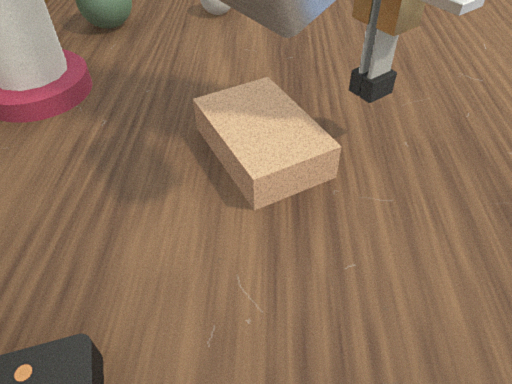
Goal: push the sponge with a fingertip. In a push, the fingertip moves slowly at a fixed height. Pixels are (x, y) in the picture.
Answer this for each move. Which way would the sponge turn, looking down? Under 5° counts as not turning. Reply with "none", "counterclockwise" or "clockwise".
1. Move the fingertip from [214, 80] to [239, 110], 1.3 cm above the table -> none
